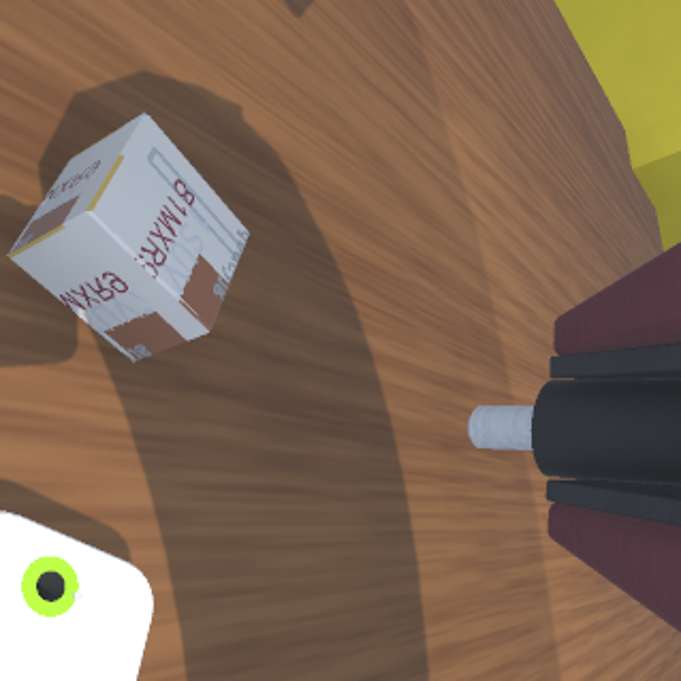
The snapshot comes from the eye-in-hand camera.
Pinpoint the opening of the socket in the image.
(50, 586)
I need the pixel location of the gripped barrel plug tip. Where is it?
(475, 426)
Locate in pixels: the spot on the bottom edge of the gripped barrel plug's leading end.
(475, 441)
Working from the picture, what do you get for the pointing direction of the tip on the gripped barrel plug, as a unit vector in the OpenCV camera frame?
[-0.82, -0.07, 0.57]
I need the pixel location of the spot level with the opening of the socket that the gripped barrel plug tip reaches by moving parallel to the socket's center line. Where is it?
(48, 530)
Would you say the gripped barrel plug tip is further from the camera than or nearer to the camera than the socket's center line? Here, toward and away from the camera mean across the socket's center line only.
Further
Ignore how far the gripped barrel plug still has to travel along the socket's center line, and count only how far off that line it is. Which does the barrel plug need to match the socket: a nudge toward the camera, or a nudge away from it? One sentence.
It needs a nudge toward the camera.
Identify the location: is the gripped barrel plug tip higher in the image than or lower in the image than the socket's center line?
Higher
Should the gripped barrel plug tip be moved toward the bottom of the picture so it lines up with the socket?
Yes
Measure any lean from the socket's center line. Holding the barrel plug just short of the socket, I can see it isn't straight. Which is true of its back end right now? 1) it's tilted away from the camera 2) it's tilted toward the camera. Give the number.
2
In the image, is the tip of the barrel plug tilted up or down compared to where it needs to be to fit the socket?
up
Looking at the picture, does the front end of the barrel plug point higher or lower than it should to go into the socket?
higher
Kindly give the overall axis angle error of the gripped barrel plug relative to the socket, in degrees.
15
